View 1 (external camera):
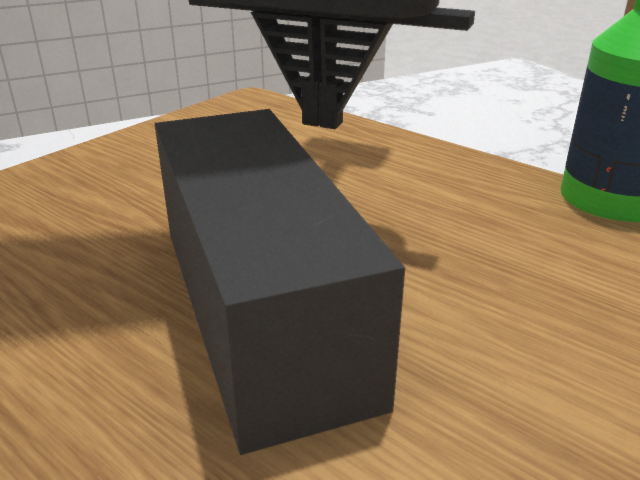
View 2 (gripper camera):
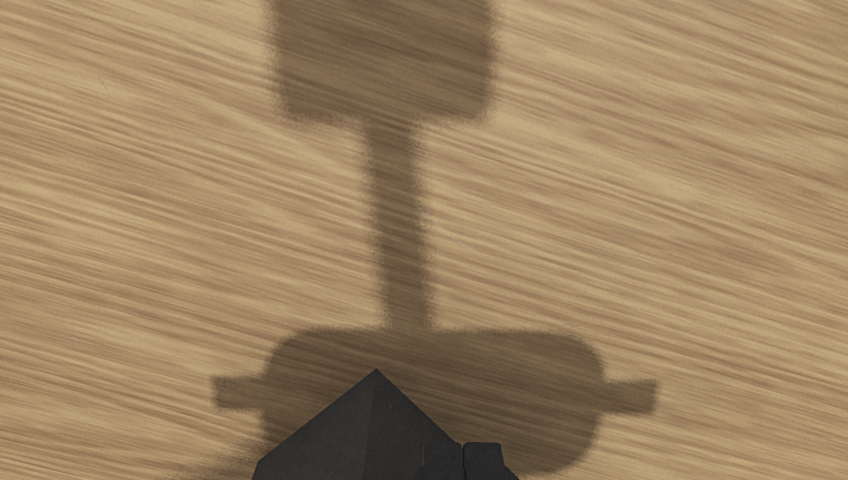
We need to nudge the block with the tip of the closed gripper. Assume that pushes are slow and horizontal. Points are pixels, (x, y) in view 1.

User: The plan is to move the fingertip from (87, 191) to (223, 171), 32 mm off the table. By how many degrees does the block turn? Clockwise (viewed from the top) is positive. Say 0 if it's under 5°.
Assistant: 27
